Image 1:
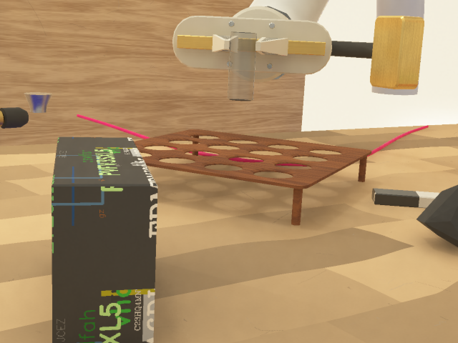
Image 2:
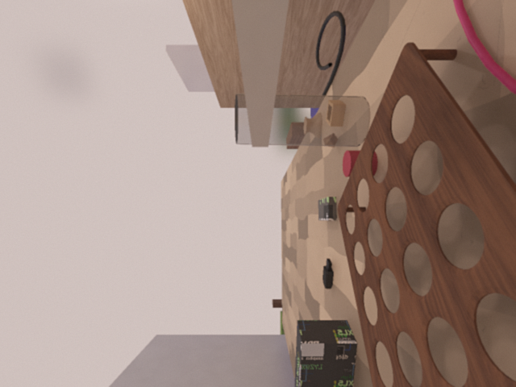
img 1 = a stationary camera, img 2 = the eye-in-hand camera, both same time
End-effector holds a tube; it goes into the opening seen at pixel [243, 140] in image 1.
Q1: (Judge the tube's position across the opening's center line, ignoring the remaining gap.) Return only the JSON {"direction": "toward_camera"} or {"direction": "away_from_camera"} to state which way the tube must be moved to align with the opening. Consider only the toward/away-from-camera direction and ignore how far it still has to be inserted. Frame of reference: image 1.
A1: {"direction": "toward_camera"}

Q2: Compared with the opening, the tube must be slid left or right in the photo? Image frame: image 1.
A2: Right

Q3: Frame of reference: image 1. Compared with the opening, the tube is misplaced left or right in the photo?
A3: Left

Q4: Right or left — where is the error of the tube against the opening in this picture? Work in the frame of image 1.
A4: Left
